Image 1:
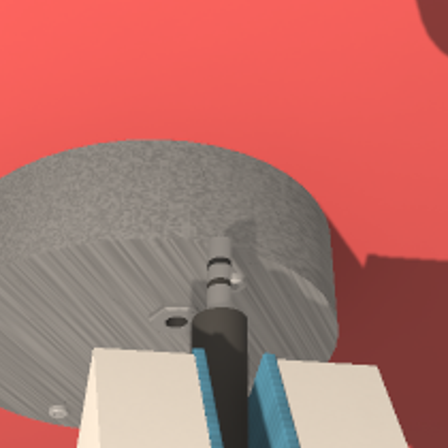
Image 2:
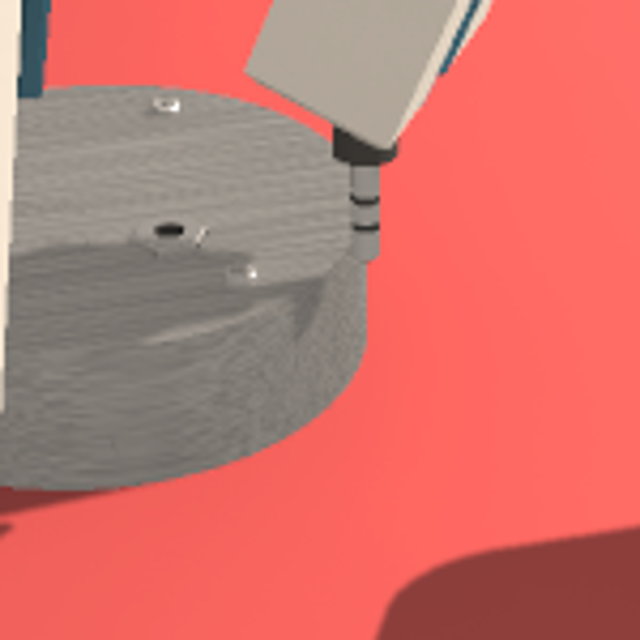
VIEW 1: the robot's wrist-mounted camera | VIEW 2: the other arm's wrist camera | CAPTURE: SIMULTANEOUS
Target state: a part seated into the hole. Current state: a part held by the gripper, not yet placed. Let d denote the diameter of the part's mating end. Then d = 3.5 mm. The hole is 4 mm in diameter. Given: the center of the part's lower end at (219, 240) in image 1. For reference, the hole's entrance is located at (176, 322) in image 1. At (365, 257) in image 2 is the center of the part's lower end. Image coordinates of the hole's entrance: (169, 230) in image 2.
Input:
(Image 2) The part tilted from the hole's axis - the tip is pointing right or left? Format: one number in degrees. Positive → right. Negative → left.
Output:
-1

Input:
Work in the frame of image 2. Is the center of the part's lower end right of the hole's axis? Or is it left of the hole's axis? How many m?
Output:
0.0244 m right

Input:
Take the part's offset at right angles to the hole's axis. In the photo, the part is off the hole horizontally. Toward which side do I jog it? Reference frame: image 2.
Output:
The left side

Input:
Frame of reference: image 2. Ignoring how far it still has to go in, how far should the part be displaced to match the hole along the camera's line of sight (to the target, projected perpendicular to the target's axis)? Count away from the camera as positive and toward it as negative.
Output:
+10.6 mm

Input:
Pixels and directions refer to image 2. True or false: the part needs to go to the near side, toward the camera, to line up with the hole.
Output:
False

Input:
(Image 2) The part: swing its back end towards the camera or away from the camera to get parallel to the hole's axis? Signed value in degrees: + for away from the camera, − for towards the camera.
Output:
-2

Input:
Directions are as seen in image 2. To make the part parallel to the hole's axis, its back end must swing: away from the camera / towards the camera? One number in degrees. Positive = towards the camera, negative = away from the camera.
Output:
2

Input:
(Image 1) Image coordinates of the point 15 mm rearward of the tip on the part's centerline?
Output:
(219, 327)

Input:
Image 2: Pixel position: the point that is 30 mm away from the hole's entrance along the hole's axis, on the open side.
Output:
(157, 15)

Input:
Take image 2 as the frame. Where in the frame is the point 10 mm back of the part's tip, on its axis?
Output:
(365, 183)

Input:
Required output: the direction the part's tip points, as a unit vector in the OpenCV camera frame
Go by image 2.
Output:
[0.05, 0.95, 0.31]

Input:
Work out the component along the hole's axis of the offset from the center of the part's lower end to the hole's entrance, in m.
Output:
0.0013

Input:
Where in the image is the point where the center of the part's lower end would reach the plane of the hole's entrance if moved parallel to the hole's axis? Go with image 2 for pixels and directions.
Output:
(366, 266)

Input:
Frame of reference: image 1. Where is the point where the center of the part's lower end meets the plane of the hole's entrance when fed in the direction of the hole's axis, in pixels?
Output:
(219, 232)
